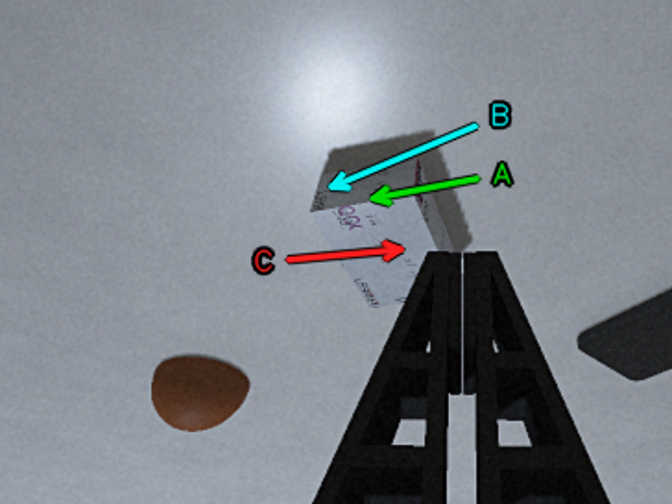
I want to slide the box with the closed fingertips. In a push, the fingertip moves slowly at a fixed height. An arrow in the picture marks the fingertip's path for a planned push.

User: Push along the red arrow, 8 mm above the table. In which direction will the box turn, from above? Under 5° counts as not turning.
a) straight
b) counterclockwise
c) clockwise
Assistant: b

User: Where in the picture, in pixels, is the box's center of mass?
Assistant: (391, 237)

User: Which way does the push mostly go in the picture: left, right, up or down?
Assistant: right

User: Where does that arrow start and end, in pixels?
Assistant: From (288, 259) to (400, 249)
